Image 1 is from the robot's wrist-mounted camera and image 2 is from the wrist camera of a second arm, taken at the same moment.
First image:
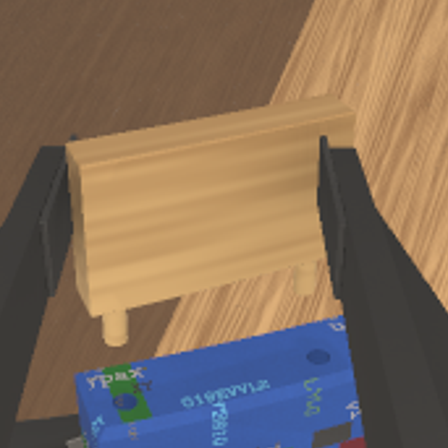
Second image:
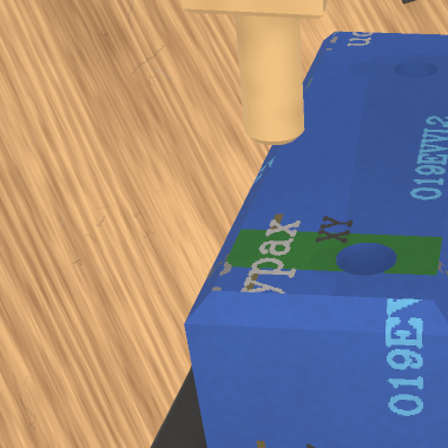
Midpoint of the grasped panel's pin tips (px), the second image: (305, 39)
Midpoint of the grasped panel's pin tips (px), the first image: (213, 316)
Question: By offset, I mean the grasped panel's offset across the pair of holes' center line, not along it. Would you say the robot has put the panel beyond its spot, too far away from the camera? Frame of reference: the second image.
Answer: Yes
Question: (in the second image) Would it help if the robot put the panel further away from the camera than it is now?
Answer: No
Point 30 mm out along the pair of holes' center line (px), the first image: (225, 261)
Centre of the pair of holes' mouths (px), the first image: (224, 380)
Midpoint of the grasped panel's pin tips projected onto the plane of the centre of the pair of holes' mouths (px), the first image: (213, 355)
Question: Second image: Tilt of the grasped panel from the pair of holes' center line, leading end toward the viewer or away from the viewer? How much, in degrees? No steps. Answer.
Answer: 0°
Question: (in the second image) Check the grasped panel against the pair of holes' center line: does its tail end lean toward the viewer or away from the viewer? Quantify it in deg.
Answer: 0°
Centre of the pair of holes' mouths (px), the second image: (395, 147)
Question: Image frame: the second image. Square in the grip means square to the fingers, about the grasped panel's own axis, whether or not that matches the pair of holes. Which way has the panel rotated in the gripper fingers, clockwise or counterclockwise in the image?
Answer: Counterclockwise
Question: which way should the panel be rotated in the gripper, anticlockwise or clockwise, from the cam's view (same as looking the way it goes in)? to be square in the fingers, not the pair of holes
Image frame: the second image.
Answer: clockwise
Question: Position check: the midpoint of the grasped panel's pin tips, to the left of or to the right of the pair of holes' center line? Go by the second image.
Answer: Left
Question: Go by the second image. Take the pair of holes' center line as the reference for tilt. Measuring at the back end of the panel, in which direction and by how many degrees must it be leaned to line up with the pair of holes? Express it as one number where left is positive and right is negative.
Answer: +3°
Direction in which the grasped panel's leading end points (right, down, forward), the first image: [-0.02, 0.93, 0.36]
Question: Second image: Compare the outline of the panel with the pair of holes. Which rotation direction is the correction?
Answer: Clockwise
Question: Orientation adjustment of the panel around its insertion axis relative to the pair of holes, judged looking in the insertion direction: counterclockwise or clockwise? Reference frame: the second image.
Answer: clockwise
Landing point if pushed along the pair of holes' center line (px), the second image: (313, 142)
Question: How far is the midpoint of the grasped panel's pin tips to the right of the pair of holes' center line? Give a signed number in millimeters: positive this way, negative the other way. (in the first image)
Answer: -2
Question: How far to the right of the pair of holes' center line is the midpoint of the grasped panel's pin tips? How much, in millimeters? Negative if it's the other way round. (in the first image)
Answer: -2
